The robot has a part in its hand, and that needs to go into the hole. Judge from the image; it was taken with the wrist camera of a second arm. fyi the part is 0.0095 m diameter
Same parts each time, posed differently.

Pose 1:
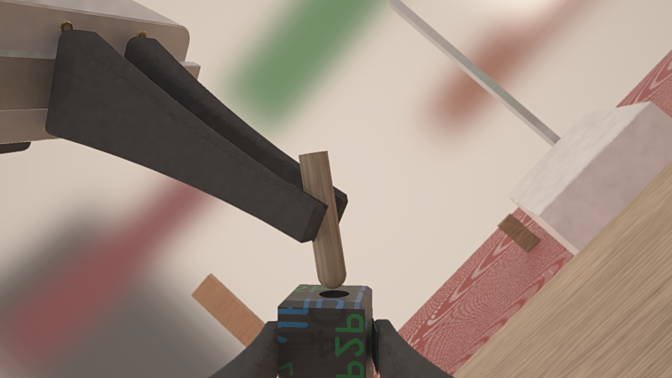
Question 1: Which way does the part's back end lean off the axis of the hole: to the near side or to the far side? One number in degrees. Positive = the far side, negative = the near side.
0
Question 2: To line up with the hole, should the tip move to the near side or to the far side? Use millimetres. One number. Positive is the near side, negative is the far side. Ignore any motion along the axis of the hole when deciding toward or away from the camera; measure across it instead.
0.0
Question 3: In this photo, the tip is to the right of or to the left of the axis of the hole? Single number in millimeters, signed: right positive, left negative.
0.0
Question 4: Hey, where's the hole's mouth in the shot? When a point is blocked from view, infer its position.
[334, 293]

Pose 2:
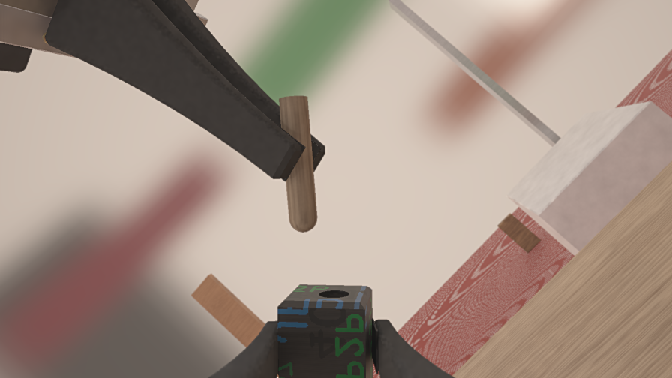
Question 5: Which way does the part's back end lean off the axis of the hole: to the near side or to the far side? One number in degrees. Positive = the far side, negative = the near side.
0
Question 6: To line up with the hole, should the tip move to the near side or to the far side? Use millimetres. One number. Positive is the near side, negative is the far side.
4.8
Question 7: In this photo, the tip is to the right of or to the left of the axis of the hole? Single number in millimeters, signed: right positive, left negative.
-9.5
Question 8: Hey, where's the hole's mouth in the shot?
[334, 293]

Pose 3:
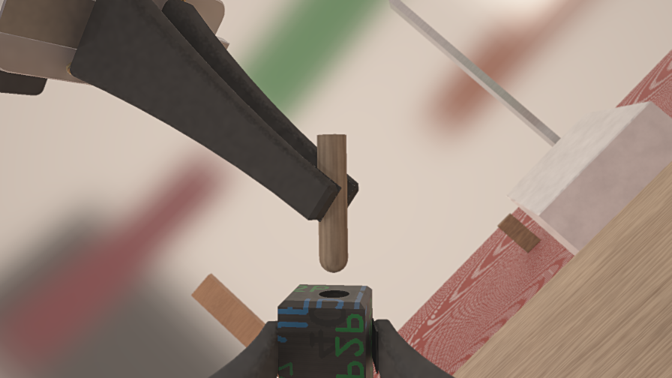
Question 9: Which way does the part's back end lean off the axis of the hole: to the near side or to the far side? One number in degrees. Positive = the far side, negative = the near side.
0
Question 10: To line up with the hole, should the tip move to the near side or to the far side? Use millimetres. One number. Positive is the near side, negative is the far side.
0.0
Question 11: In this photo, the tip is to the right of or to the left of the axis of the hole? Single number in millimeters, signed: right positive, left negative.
0.0
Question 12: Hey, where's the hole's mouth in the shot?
[334, 293]

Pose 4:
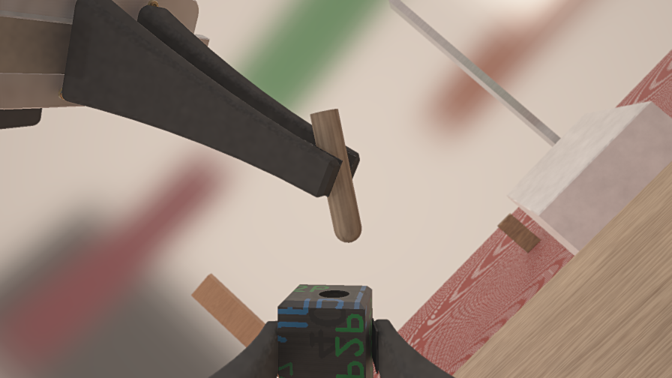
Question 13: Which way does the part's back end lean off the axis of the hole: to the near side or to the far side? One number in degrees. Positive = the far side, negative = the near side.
-3
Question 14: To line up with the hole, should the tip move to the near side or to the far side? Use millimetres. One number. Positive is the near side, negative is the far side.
6.6
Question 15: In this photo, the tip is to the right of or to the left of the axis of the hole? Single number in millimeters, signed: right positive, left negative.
5.7
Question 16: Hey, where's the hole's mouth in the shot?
[334, 293]

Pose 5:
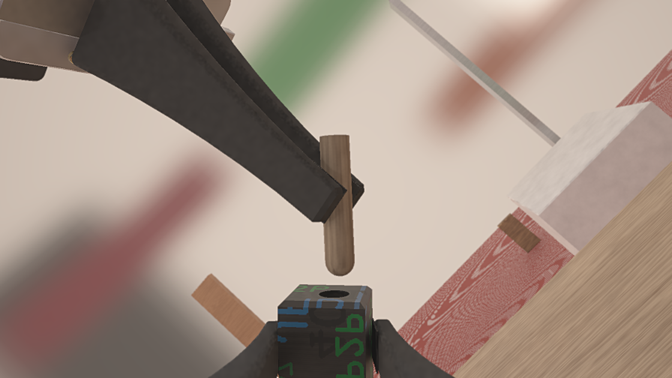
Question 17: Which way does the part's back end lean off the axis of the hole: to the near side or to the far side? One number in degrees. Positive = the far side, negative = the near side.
2
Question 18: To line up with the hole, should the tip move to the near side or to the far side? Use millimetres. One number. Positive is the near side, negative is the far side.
-3.4
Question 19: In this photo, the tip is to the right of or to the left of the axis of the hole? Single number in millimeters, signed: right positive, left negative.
2.2
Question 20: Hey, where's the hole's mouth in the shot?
[334, 293]

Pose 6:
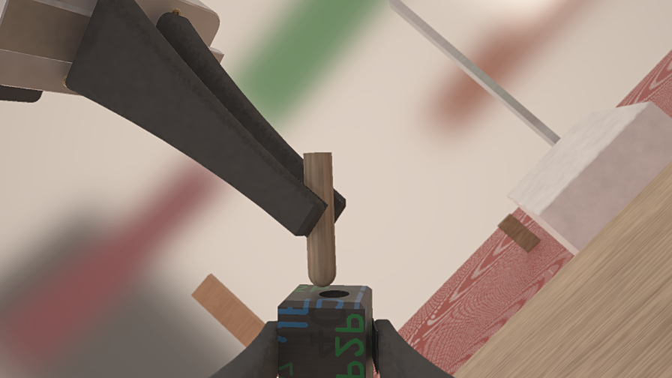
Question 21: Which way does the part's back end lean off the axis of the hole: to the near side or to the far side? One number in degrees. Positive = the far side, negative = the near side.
1
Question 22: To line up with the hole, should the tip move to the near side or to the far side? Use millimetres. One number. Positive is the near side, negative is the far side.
3.7
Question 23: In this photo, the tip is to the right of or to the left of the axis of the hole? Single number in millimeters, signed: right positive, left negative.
-3.8
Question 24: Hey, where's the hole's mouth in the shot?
[334, 293]
